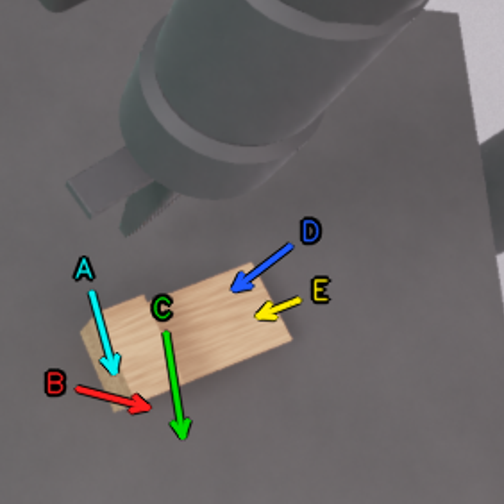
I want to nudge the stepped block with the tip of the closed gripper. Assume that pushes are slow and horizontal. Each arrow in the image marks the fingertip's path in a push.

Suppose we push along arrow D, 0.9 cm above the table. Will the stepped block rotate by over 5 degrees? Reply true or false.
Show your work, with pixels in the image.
The push goes from (290, 246) to (234, 288).
In the image, it goes mostly left.
The center of mass is at (167, 341). Projected to the push's height, it's at (163, 344).
The push's line passes through the center of mass.
Pushing left, through the center of mass, slides it with almost no turn.
Answer: false
